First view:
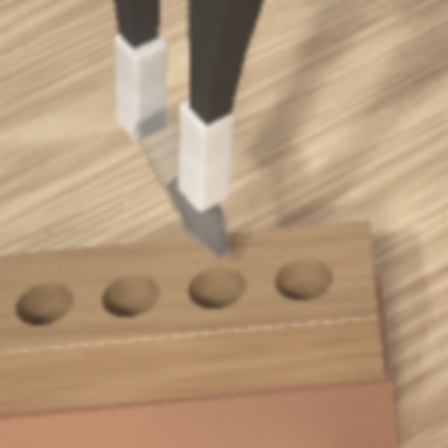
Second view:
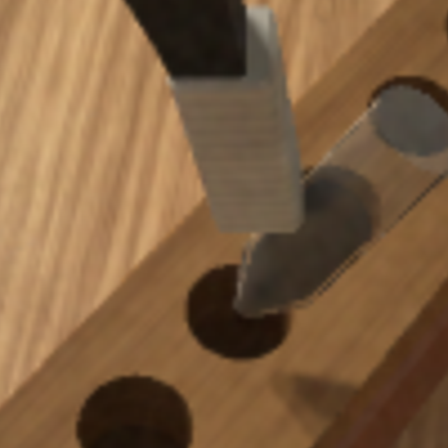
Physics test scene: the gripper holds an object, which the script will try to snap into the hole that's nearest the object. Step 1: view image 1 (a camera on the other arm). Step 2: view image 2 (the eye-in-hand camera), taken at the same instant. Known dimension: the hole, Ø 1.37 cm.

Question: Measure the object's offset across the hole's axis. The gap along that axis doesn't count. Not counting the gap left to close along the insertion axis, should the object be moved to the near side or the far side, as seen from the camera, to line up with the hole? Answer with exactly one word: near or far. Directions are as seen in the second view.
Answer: far
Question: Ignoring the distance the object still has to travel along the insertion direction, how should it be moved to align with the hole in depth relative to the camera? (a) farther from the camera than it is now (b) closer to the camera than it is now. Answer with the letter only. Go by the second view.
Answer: a
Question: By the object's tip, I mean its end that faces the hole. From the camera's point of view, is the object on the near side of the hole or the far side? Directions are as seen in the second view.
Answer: The near side.
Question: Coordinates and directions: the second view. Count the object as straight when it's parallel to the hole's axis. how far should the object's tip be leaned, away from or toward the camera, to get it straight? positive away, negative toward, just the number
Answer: +9°
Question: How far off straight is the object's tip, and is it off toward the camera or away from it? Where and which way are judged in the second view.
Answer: 9°, toward the camera
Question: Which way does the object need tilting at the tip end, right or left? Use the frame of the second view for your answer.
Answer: Right
